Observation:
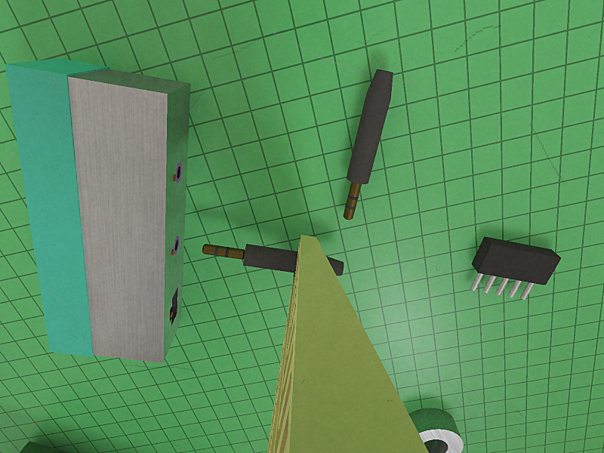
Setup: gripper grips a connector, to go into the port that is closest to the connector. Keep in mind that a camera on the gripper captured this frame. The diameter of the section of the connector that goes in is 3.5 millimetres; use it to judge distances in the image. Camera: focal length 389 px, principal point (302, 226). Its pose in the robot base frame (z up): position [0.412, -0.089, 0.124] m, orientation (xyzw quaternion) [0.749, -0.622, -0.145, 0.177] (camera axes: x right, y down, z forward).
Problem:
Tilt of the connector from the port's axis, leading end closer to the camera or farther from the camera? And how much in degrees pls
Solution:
0 deg
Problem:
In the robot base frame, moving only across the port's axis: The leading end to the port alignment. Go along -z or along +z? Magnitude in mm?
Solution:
0.0 mm
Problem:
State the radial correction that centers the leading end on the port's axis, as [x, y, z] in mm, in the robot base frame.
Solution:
[-0.1, 0.0, 0.0]
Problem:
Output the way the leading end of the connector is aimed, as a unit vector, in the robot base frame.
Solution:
[-0.01, 1.00, 0.01]
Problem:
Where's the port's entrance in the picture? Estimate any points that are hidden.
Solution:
(176, 245)
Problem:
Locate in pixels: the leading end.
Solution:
(202, 248)
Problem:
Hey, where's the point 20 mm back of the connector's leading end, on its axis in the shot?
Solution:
(262, 257)
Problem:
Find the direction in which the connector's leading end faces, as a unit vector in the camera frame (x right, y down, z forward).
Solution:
[-0.99, -0.15, -0.08]
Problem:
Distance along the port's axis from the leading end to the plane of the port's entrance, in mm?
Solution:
8.7 mm
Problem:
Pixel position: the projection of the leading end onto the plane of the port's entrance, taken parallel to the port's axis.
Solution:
(176, 244)
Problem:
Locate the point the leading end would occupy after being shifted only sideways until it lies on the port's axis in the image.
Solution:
(202, 248)
